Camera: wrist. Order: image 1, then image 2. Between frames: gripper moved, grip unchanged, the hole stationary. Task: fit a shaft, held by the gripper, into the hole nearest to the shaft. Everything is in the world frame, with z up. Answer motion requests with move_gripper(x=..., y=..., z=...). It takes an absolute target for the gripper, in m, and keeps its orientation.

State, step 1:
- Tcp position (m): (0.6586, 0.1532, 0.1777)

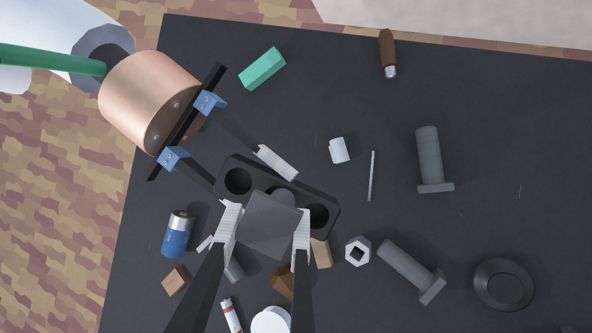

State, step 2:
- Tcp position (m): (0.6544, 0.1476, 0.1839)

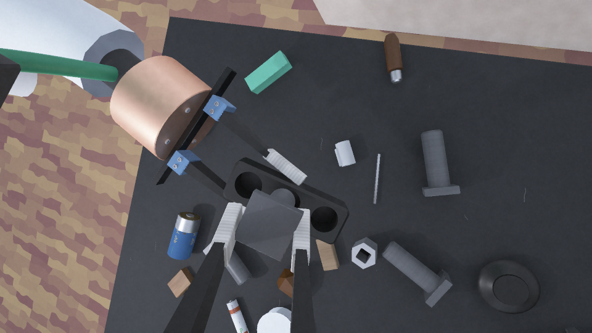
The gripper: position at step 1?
(0.6586, 0.1532, 0.1777)
